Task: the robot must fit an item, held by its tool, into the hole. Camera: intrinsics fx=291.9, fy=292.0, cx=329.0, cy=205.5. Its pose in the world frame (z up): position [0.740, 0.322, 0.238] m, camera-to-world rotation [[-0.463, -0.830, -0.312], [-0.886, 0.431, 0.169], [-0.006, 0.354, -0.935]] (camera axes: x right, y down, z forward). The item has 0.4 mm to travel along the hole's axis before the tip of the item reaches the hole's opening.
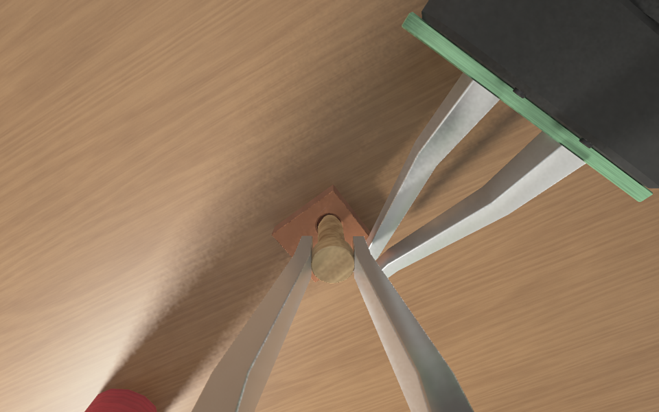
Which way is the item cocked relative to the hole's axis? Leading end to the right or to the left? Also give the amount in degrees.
2.2° left
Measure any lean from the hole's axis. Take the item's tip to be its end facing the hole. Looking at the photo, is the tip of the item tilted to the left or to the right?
To the left.
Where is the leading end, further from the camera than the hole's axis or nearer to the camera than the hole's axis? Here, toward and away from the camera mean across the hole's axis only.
nearer
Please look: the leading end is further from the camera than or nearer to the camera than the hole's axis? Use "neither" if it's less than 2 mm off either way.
nearer
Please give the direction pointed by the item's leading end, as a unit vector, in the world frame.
[0.05, 0.02, -1.00]
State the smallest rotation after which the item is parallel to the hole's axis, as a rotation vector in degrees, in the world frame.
[-1, 3, 0]
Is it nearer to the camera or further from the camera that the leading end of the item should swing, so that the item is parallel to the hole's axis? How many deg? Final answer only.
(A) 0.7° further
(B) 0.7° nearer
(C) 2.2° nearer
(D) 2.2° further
D
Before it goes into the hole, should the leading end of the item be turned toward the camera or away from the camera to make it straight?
away
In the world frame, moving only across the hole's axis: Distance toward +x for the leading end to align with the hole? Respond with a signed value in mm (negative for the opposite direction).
-2.6
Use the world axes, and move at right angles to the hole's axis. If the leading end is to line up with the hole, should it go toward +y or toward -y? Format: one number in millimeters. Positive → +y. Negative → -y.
+2.0
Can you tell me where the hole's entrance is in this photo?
(329, 226)
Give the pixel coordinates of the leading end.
(329, 222)
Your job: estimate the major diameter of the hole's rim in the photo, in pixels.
25
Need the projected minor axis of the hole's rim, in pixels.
22
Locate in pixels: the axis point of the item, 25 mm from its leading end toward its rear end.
(331, 240)
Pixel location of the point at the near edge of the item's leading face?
(330, 214)
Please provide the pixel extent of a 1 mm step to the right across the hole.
1.4
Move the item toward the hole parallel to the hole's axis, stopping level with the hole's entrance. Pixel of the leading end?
(329, 221)
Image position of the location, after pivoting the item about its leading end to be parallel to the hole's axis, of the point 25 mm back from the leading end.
(329, 238)
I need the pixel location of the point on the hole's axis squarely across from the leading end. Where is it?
(329, 226)
